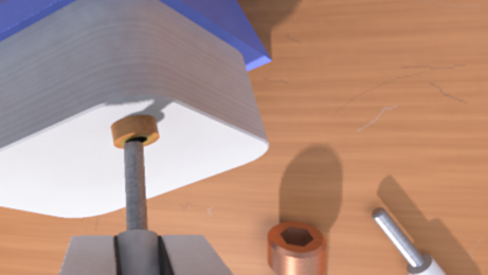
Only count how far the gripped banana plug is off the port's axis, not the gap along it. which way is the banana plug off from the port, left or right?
left
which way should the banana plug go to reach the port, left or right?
right
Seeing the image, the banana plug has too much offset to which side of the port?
The left
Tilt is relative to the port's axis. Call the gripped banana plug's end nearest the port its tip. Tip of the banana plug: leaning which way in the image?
Right
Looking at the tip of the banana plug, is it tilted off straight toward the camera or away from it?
Away
